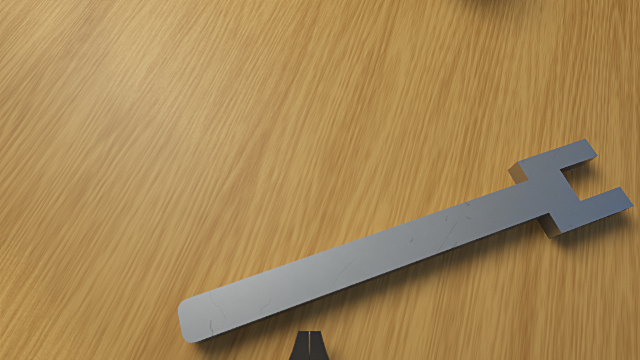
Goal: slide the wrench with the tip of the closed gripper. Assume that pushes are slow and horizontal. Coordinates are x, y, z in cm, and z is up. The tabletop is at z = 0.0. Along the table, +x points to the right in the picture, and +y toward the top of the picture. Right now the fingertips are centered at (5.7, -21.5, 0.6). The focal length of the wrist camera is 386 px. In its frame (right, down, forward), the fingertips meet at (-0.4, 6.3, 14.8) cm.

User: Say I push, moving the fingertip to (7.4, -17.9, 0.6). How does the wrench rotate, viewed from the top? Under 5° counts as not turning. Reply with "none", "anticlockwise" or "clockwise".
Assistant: clockwise

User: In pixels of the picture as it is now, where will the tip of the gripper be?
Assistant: (350, 251)

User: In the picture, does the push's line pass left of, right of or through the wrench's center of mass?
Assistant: Left of it

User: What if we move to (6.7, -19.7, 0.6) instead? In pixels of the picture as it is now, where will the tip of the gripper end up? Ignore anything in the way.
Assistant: (333, 295)

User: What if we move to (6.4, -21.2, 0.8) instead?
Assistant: (325, 336)
